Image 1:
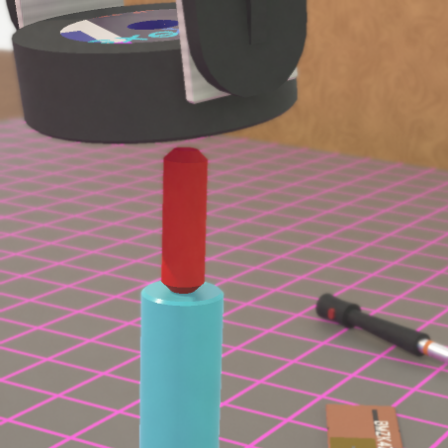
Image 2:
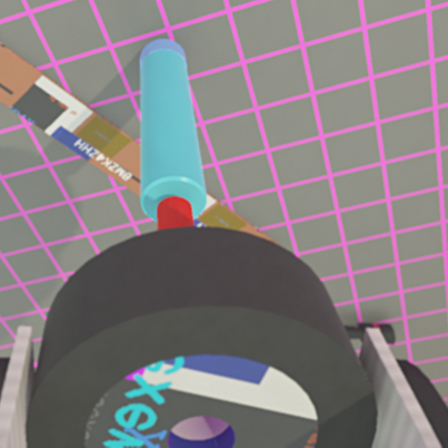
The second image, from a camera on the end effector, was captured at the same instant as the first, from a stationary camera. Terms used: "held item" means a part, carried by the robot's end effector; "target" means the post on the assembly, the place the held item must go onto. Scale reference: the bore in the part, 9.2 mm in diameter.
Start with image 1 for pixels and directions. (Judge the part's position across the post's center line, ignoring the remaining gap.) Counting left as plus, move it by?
-4 mm

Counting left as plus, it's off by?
4 mm

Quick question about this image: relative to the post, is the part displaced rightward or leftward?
It's displaced leftward.

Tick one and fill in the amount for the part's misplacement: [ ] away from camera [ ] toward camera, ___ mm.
Toward camera, 3 mm

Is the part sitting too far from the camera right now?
No

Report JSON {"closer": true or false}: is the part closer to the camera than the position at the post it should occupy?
{"closer": true}

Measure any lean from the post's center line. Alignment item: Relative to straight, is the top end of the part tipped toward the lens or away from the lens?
The top end is tipped 4° toward the lens.

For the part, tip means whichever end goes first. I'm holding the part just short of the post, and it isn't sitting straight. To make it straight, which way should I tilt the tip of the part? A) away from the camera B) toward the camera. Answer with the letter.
B

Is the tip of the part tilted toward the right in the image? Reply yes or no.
yes

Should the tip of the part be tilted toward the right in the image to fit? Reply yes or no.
no
